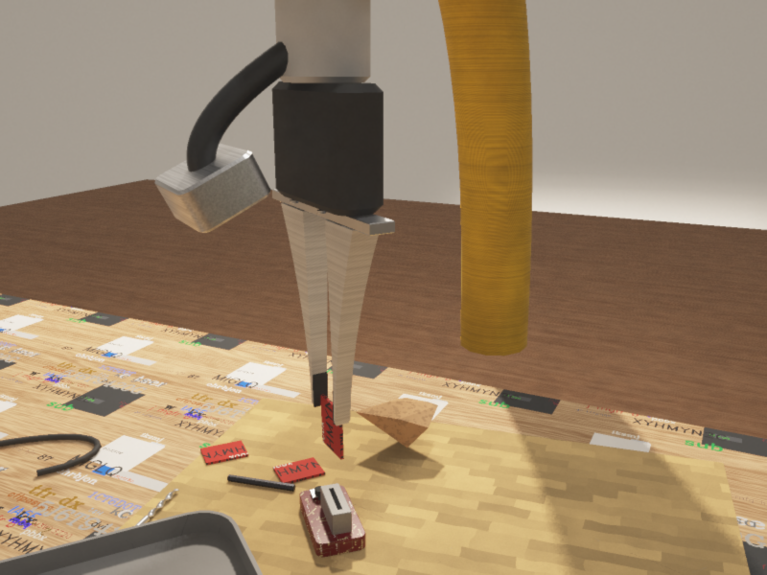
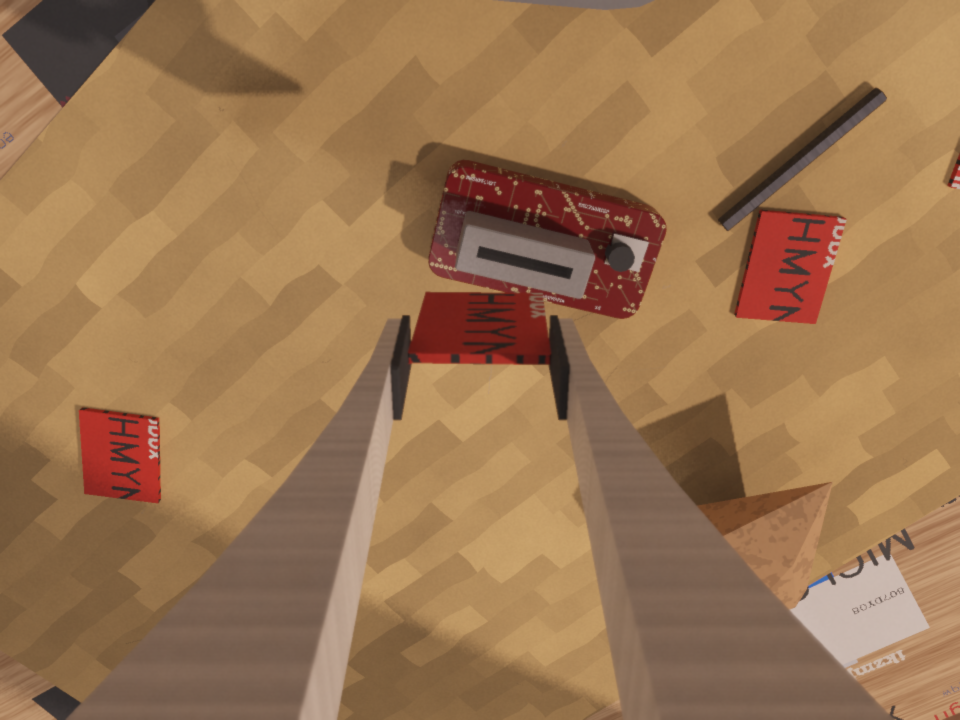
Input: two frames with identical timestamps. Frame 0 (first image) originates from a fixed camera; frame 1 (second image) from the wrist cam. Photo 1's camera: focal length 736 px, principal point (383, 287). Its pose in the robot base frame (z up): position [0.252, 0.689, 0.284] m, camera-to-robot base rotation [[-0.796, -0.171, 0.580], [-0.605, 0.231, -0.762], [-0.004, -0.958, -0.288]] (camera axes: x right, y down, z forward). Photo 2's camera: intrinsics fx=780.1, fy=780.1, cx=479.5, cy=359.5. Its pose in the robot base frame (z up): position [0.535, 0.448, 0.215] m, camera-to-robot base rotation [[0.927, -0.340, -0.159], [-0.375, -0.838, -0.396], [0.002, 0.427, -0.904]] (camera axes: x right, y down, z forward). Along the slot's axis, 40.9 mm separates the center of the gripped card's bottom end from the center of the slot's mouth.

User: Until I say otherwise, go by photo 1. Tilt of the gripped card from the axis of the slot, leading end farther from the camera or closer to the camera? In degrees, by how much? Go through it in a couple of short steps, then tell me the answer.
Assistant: Leading end at (333, 450)
30 mm back along its center line: (331, 405)
If it were straight, that would be at (331, 404)
The difference has a component of 0.9 px closer to the camera
At about 0.75 px/mm, that's 0.9 / 0.75 = 1.2 mm
Its rear end leans asin(1.2 / 30) = 2° that way, so its leading end points farther from the camera
So: Farther, 2 deg
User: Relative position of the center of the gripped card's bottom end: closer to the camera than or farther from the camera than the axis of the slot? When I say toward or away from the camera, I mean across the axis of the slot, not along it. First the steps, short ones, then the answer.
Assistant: Photo 1: leading end at (333, 450), slot at (335, 498)
Photo 2: leading end at (483, 296), slot at (525, 262)
Let g be the gap along the axis, d the offset away from photo 1's camera, and s the offset to the right in photo 1
s ≈ -0.7 mm
In photo 1 it looks 27.8 mm out along the axis: 0.84 g + 0.54 d = 27.8
In photo 2 it looks -9.5 mm across the axis (right is positive): 0.8 d - 0.6 s = -9.5
Solving: g = 41.1 mm, d = -12.4 mm
So: Closer
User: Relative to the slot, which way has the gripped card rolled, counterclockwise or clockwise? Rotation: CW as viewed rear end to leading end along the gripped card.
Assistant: Counterclockwise
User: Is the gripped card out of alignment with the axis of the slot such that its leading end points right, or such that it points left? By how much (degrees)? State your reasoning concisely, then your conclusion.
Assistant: Leading end at (333, 450)
30 mm back along its center line: (331, 405)
If it were straight, that would be at (331, 404)
The difference has a component of 0.6 px left
At about 1.72 px/mm, that's 0.6 / 1.72 = 0.3 mm
Its rear end leans asin(0.3 / 30) = 1° that way, so its leading end points right
So: Right, 1 deg
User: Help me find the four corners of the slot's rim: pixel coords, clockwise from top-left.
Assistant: (328, 488), (333, 487), (342, 509), (337, 509)
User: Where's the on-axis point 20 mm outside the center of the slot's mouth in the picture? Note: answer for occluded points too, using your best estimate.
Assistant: (334, 470)
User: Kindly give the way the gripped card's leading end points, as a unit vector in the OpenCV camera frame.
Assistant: [0.01, 0.94, 0.33]
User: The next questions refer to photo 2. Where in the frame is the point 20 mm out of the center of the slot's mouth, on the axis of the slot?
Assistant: (529, 289)
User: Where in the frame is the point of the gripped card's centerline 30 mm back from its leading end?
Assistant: (479, 354)
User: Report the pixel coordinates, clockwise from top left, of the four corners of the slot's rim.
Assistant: (479, 245), (573, 268), (570, 279), (476, 257)
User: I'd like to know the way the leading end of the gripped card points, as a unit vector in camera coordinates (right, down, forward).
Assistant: [0.03, -0.40, 0.92]
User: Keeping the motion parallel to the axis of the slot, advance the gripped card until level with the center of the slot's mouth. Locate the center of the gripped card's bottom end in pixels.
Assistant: (482, 239)
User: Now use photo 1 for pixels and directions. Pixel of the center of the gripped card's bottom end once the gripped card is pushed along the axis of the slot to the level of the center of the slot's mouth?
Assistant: (334, 509)
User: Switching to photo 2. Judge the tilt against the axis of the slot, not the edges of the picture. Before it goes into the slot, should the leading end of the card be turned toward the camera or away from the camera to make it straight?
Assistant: toward
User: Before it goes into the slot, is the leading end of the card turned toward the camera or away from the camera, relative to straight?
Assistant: away
